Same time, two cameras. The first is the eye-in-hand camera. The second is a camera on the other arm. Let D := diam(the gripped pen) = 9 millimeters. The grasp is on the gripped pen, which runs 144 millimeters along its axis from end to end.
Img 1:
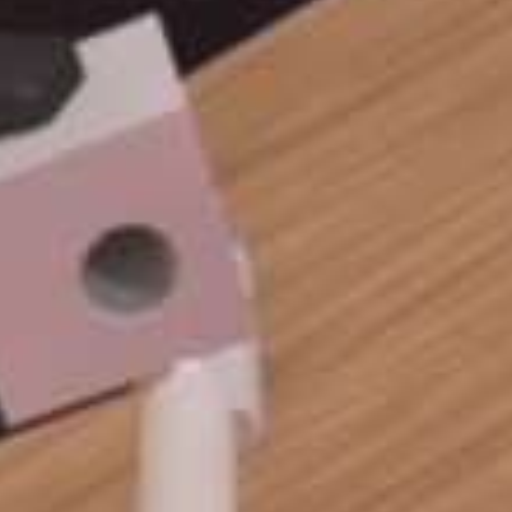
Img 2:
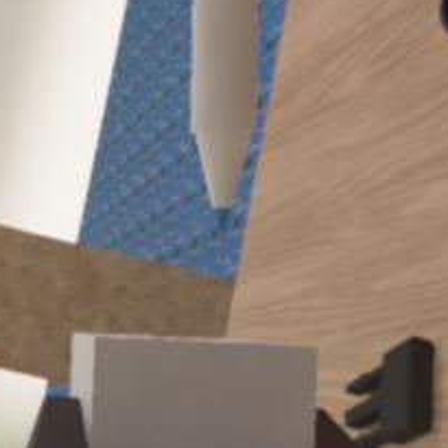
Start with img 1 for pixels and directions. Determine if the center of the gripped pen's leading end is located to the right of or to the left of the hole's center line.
right
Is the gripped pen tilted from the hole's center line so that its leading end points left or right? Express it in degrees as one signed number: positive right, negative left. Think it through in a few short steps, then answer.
Leading end at (188, 355)
30 mm back along its center line: (186, 486)
If it were straight, that would be at (223, 487)
The difference has a component of 35.8 px left
At about 10.92 px/mm, that's 35.8 / 10.92 = 3.3 mm
Its back end leans asin(3.3 / 30) = 6° that way, so its leading end points right
So: 6
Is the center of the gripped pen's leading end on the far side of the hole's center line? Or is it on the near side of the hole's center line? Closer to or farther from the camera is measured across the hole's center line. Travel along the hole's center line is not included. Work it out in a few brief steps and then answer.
Img 1: leading end at (188, 355), hole at (129, 273)
Img 2: leading end at (221, 232), hole at (191, 338)
Let g be the gap along the axis, d the offset away from img 1's camera, and s the offset to the right in img 1
s ≈ 3.8 mm
In img 1 it looks 9.7 mm out along the axis: 0.39 g + 0.92 d - 0.02 s = 9.7
In img 2 it looks 15.4 mm out along the axis: 1.0 g + 0.01 s = 15.4
Solving: g = 15.4 mm, d = 4.1 mm
So: far side
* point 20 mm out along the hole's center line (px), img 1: (147, 349)
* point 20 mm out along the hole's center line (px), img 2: (196, 196)
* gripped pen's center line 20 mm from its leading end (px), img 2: (223, 91)
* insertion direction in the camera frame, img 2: [-0.04, 1.00, -0.02]
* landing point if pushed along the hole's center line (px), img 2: (217, 339)
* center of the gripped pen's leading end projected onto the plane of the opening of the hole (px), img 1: (172, 297)
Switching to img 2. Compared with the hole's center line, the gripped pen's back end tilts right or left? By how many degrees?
1° left
